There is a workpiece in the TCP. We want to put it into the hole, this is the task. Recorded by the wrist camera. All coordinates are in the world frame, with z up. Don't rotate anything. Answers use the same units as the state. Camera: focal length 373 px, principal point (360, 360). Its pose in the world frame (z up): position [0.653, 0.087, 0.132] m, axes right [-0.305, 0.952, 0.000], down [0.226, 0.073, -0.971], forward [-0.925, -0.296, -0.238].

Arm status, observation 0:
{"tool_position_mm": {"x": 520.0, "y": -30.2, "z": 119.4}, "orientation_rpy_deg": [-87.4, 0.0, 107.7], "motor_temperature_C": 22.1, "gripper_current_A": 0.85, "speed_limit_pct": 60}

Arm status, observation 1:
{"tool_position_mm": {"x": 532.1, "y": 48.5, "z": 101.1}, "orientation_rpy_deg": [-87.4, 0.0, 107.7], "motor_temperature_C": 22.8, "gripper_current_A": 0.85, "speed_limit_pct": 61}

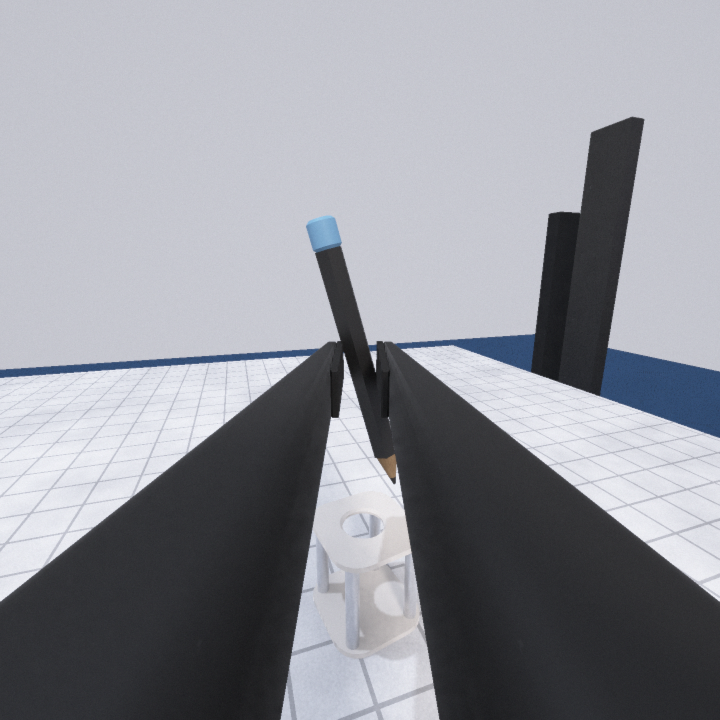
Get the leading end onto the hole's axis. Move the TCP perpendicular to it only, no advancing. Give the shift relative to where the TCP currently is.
{"x": 4.0, "y": -11.1, "z": 0.0}
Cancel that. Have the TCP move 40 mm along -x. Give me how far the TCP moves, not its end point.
{"x": -40.0, "y": 0.0, "z": 0.0}
